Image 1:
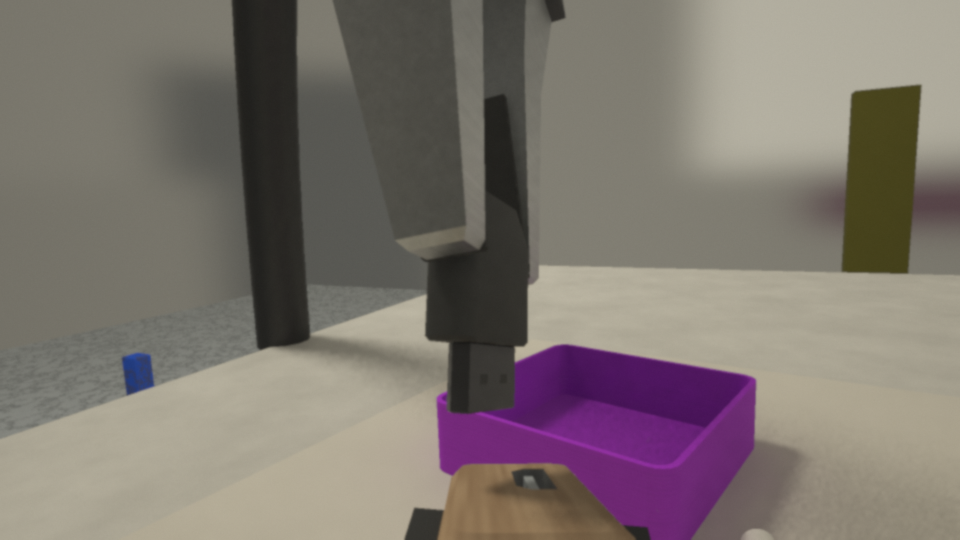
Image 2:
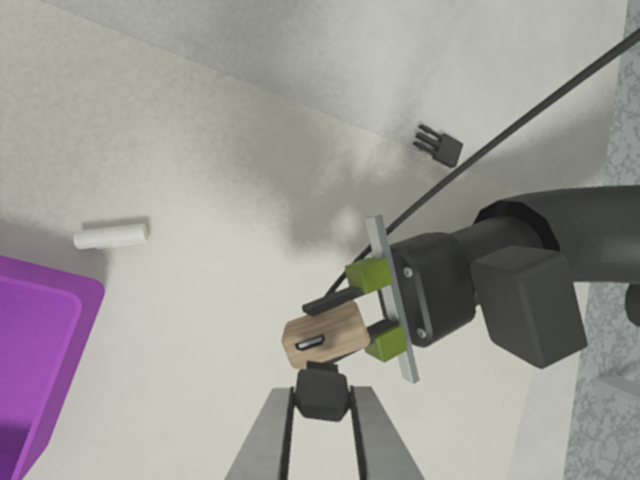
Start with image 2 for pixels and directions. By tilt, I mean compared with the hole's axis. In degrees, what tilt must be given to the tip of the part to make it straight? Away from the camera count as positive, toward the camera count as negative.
-2°

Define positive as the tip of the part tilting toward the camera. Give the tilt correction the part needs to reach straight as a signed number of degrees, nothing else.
2

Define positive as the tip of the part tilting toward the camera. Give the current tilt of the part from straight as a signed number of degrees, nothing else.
-2

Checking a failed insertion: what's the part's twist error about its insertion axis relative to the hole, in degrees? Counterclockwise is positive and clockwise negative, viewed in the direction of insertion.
-28°

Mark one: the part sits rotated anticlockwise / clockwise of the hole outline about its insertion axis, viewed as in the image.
clockwise

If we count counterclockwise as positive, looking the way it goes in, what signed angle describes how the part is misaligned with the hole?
-28°

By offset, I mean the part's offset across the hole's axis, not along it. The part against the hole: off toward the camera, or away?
away

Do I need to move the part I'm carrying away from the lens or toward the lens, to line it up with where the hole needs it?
I need to move it toward the lens.

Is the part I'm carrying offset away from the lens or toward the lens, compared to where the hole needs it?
It's offset away from the lens.

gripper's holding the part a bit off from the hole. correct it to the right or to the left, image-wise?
to the left
